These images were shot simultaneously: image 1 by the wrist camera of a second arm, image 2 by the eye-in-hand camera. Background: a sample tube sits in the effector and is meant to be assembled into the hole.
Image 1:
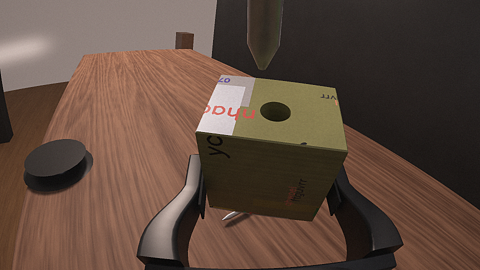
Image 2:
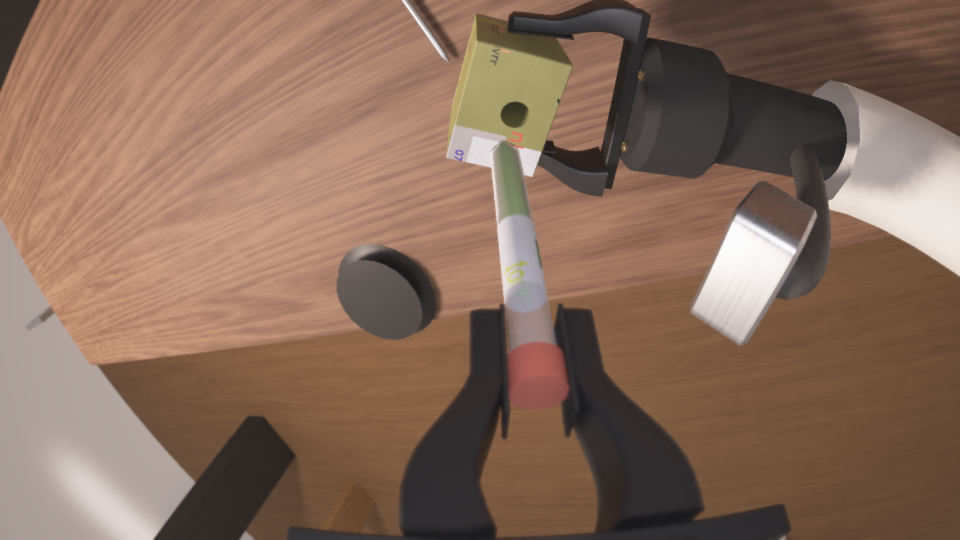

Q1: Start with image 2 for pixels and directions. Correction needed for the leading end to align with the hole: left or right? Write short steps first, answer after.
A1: Leading end at [503, 143], hole at [515, 114]
Gap along the axis ≈ 14.5 mm
Pushed straight in, it lands at [501, 126]
Its miss has a component of 15.4 px left
Scale that way ≈ 2.63 px/mm
Offset = 15.4 / 2.63 = 5.9 mm
=> Right
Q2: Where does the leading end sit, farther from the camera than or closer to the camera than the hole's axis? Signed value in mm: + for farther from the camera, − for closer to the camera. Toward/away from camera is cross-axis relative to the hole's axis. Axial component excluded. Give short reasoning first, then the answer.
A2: Image 2: leading end at [503, 143], hole at [515, 114]
Image 1: leading end at [262, 68], hole at [275, 111]
Let g be the gap along the axis, d the offset away from image 2's camera, and s the offset to the right in image 2
s ≈ -5.8 mm
In image 2 it looks 9.3 mm out along the axis: 0.4 g + 0.92 d + 0.04 s = 9.3
In image 1 it looks 13.6 mm out along the axis: 0.78 g - 0.26 d - 0.57 s = 13.6
Solving: g = 14.5 mm, d = 4.0 mm
=> 4.0
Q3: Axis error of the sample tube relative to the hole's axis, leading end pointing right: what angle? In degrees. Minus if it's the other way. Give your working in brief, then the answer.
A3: Leading end at [503, 143]
50 mm back along its center line: [515, 226]
If it were straight, that would be at [511, 224]
The difference has a component of 3.6 px right
At about 3.65 px/mm, that's 3.6 / 3.65 = 1.0 mm
Its rear end leans asin(1.0 / 50) = 1° that way, so its leading end points left
=> -1
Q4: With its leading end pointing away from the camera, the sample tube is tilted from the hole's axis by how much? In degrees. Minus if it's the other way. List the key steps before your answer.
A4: If it were straight, the sample tube would be seen about 27° from end-on
It's seen about 27° from end-on
Its rear end leans 27 - 27 = 0°
=> 0
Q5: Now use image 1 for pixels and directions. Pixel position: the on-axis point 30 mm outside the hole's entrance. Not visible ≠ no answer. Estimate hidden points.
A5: [284, 30]
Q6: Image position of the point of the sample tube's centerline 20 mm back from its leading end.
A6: [265, 10]
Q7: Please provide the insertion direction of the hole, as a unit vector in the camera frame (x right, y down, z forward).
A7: [0.00, 0.71, 0.71]
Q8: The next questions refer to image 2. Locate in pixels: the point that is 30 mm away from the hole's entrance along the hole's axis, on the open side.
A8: [521, 150]
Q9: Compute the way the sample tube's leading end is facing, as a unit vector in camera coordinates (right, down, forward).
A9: [-0.03, -0.67, 0.74]
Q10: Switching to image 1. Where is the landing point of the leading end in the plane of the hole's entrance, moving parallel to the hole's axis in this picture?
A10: [259, 102]
